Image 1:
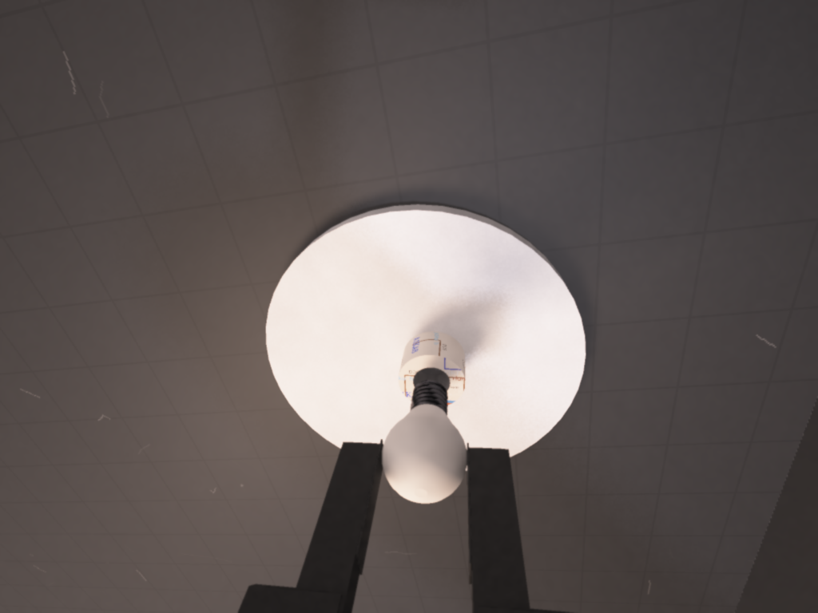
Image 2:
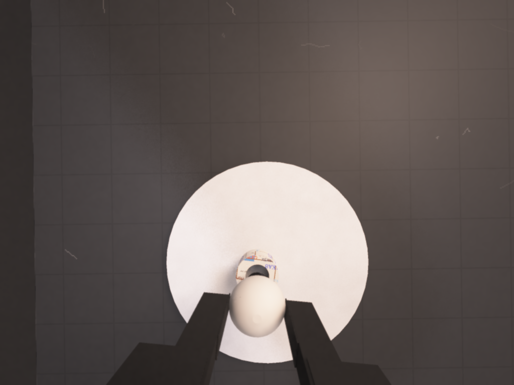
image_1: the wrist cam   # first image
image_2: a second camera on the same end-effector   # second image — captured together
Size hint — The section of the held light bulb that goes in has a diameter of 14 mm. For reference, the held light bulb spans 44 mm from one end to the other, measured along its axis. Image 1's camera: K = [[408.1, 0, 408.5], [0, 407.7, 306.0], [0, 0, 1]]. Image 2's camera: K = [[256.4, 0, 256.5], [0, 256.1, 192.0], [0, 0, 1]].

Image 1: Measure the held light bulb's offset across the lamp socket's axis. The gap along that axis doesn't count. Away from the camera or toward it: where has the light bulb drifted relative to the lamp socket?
Toward it
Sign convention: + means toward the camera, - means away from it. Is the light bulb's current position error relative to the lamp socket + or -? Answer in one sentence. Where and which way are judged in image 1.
The error is +.
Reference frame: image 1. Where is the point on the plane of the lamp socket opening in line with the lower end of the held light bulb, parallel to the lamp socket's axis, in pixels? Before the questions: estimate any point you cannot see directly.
(431, 379)
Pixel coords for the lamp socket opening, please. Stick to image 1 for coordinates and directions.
(431, 382)
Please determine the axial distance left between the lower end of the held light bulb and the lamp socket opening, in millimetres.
8
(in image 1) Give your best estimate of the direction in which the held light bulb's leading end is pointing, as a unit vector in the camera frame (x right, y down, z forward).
[0.11, -0.48, 0.87]
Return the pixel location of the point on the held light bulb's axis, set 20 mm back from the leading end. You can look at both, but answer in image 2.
(257, 296)
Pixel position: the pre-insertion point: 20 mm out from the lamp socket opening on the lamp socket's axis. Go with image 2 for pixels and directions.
(257, 288)
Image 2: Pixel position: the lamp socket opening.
(257, 276)
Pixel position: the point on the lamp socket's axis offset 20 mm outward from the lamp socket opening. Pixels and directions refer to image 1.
(428, 417)
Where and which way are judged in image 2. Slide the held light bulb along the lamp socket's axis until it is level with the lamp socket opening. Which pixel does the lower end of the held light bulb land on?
(257, 278)
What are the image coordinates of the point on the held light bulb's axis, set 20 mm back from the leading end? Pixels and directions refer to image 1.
(426, 431)
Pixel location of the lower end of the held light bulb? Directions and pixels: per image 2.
(257, 282)
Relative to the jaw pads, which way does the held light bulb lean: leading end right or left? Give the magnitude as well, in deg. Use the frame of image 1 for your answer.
0°
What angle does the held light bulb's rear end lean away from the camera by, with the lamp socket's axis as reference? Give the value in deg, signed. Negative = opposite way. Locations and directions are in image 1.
0
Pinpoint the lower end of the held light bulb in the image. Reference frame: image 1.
(430, 393)
